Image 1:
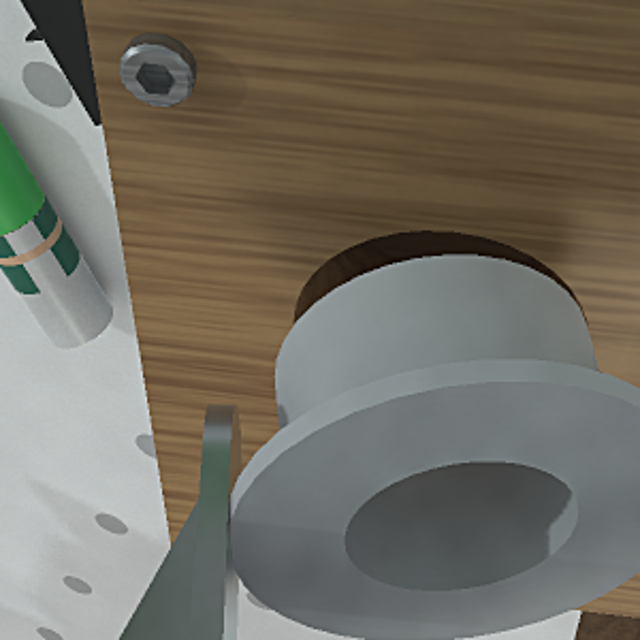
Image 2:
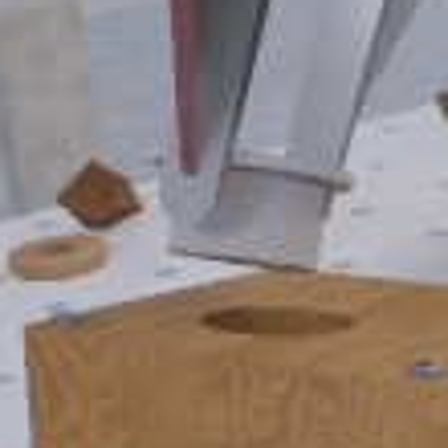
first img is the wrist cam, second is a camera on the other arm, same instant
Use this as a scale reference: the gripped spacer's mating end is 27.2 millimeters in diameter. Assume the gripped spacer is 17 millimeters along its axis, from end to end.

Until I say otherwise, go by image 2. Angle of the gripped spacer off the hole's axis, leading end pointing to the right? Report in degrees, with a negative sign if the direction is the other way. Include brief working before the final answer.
Leading end at (242, 261)
10 mm back along its center line: (248, 203)
If it were straight, that would be at (242, 203)
The difference has a component of 6.4 px to the right
At about 5.64 px/mm, that's 6.4 / 5.64 = 1.1 mm
Its tail end leans asin(1.1 / 10) = 6° that way, so its leading end points to the left
So: -6

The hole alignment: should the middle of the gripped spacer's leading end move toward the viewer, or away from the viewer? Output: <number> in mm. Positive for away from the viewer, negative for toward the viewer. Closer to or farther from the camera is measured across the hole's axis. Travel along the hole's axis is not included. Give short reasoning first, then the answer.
Image 2: leading end at (242, 261), hole at (277, 320)
Image 1: leading end at (431, 368), hole at (439, 339)
Let g be the gap along the axis, d the offset away from image 2's camera, and s the offset to the right in image 2
s ≈ -6.3 mm
In image 2 it looks 10.2 mm out along the axis: 0.98 g + 0.18 d = 10.2
In image 1 it looks -0.4 mm across the axis (right is positive): 0.84 d + 0.54 s = -0.4
Solving: g = 9.8 mm, d = 3.6 mm
So: -3.6

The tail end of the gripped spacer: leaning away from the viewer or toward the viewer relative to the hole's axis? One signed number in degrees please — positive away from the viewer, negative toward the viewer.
11

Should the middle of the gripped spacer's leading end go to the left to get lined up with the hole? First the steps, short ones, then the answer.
Leading end at (242, 261), hole at (277, 320)
Gap along the axis ≈ 9.7 mm
Pushed straight in, it lands at (242, 316)
Its miss has a component of 34.6 px to the left
Scale that way ≈ 5.51 px/mm
Offset = 34.6 / 5.51 = 6.3 mm
So: no

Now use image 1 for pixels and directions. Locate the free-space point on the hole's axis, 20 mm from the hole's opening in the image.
(419, 513)

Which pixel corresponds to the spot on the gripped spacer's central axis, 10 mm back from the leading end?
(448, 461)

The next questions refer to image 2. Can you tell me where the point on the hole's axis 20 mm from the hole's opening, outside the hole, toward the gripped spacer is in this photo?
(277, 205)

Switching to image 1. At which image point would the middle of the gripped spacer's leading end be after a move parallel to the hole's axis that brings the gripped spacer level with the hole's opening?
(441, 286)
